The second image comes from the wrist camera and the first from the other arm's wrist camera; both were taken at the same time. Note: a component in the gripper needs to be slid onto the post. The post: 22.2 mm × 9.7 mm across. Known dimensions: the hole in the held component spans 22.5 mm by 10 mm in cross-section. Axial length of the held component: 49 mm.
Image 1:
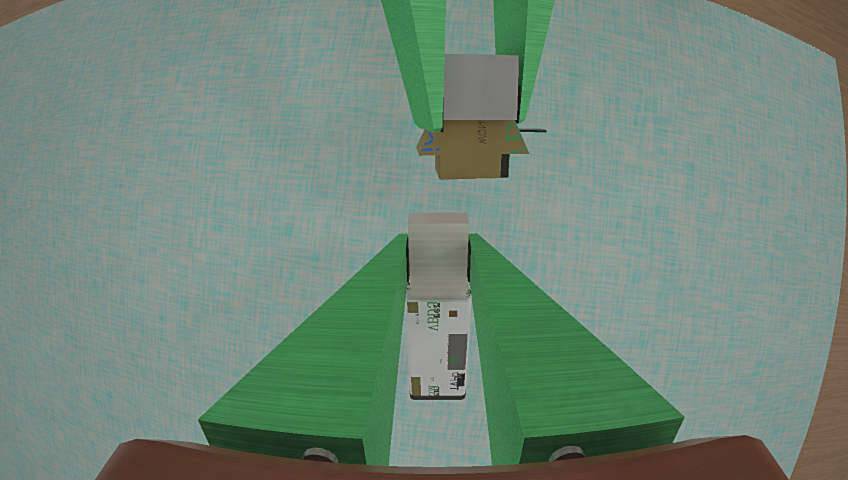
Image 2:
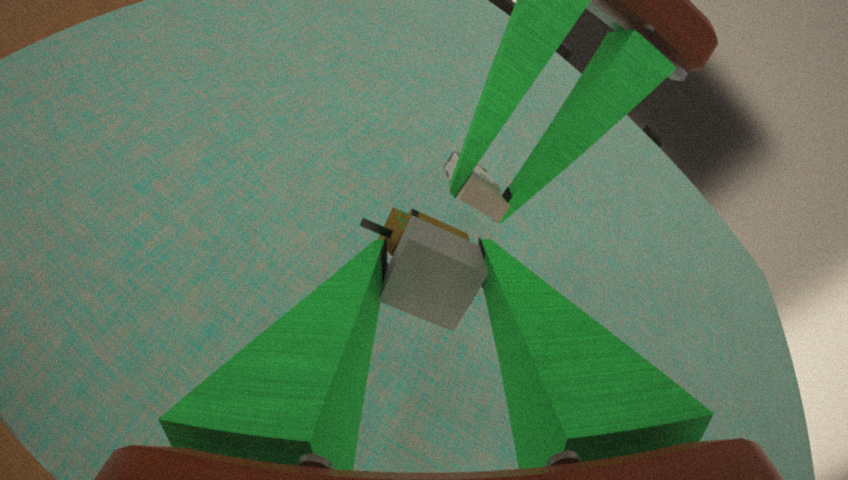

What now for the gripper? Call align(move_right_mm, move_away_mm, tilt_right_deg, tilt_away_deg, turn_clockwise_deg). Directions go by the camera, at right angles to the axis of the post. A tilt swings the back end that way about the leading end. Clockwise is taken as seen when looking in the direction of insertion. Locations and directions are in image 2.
align(27.3, -5.6, 2, -2, 6)

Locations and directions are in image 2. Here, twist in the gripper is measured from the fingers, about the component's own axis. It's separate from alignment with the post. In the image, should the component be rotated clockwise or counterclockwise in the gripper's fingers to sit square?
counterclockwise

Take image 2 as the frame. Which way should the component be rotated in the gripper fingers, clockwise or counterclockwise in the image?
Counterclockwise
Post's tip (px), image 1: (438, 217)
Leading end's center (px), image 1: (471, 173)
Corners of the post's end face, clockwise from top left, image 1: (409, 212), (467, 212), (468, 223), (407, 223)
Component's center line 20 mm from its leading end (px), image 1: (472, 126)
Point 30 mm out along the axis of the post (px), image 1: (437, 139)
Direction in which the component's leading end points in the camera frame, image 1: [0.02, 0.91, 0.42]
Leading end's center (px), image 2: (432, 236)
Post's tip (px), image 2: (484, 202)
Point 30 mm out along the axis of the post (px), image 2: (495, 220)
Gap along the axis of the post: 9.3 mm
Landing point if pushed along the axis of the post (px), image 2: (432, 230)
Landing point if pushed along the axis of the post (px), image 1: (470, 194)
